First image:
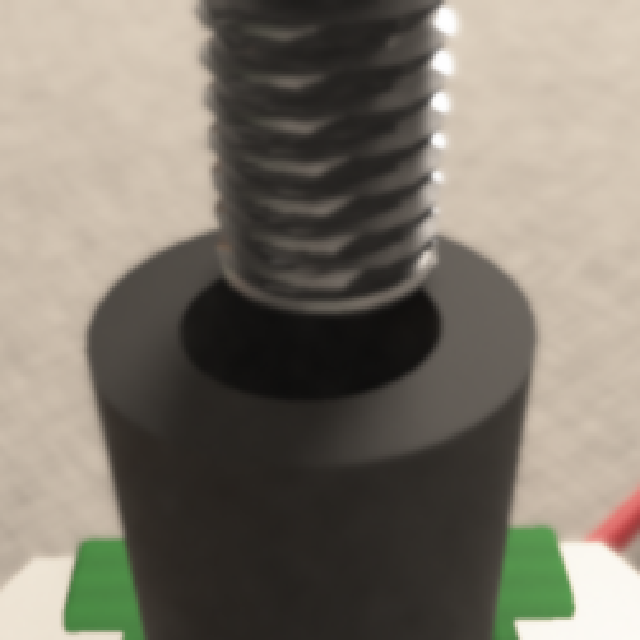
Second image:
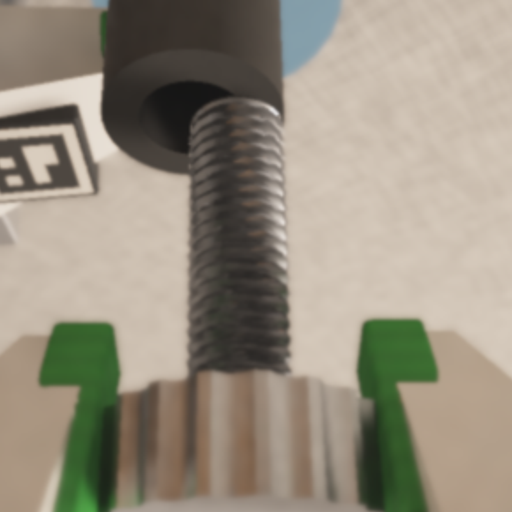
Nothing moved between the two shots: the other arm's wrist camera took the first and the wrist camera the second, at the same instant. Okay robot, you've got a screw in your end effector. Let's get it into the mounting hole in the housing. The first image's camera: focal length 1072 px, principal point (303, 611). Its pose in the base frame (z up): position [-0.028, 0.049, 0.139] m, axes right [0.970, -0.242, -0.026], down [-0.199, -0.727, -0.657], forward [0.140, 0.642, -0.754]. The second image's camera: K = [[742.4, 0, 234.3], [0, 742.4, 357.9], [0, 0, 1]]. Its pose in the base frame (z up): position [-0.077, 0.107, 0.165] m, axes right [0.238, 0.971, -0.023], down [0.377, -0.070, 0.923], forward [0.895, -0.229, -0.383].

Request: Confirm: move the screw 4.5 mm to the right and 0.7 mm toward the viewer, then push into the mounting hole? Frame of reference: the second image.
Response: Not yet. That move goes the wrong way. Shift the screw 4.5 mm to the left and 0.7 mm toward the viewer. Then guide it straight in.
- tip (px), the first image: (327, 264)
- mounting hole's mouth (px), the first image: (310, 322)
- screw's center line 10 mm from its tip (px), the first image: (324, 26)
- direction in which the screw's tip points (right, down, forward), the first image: [0.03, 0.68, 0.73]
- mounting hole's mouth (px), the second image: (193, 120)
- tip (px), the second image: (236, 126)
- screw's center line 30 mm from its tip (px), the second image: (239, 395)
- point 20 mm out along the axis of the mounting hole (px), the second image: (190, 290)
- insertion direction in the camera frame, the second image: [-0.01, -0.92, 0.39]
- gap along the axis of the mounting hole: 0.1 mm
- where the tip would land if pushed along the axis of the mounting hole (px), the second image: (236, 125)
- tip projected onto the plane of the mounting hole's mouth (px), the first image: (327, 267)
